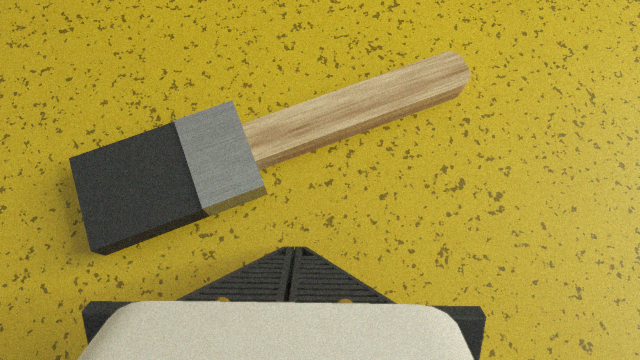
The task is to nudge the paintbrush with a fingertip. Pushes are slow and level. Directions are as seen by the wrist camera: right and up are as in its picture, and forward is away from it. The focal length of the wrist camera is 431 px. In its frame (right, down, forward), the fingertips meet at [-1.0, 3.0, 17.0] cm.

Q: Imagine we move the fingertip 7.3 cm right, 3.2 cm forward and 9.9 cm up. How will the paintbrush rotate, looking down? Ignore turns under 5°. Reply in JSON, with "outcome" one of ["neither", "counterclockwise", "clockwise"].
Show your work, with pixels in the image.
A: The push goes from [294, 256] to [453, 33].
In the image, it goes mostly up.
The center of mass is at [251, 147].
The push's line passes right of the center of mass.
Pushing up, right of the center of mass, turns it counterclockwise.
Answer: {"outcome": "counterclockwise"}

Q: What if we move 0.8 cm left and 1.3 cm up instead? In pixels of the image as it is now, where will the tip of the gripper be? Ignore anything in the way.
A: [273, 224]

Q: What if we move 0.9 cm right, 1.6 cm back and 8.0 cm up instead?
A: [316, 40]

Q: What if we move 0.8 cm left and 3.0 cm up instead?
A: [275, 180]
